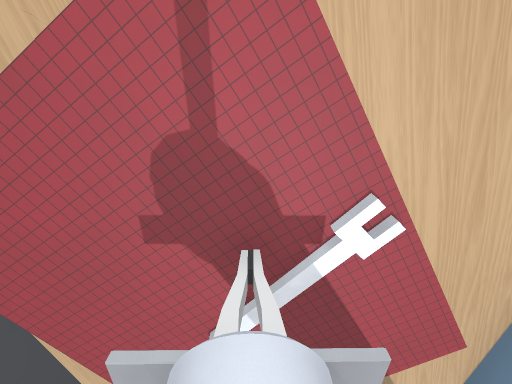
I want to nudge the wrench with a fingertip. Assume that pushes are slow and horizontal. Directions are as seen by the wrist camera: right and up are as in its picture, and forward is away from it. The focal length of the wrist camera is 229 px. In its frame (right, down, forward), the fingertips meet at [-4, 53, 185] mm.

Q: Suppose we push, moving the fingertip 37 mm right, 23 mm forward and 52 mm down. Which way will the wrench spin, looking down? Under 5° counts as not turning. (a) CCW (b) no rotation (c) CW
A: a

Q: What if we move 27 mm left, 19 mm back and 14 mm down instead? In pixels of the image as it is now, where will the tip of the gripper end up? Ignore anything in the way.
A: [212, 284]
